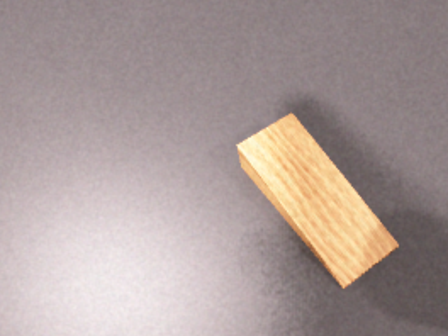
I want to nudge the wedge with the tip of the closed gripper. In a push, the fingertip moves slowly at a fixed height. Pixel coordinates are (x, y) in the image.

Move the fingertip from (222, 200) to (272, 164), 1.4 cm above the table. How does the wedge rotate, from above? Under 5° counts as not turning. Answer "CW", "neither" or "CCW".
CW
